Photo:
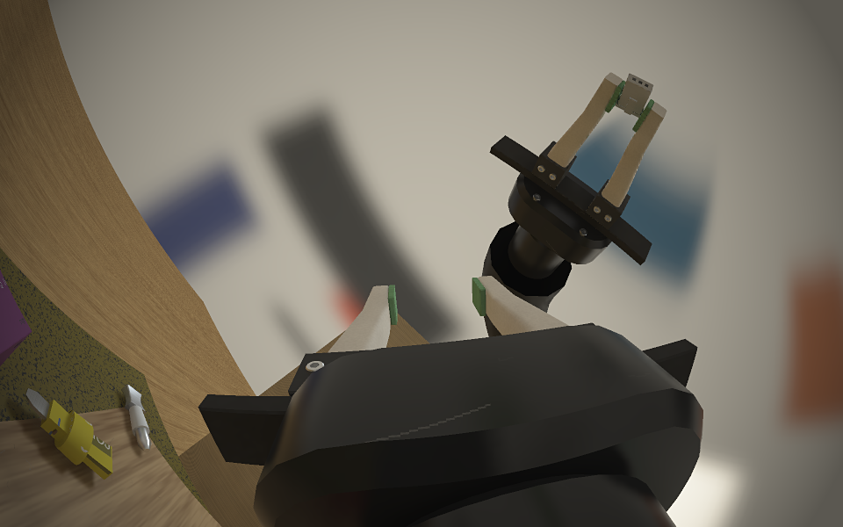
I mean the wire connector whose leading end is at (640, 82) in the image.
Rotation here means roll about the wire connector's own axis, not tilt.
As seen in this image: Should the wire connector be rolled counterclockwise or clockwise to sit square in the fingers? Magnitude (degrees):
clockwise, 9°
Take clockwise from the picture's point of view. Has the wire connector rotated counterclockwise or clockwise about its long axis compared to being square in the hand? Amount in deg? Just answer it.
counterclockwise, 9°
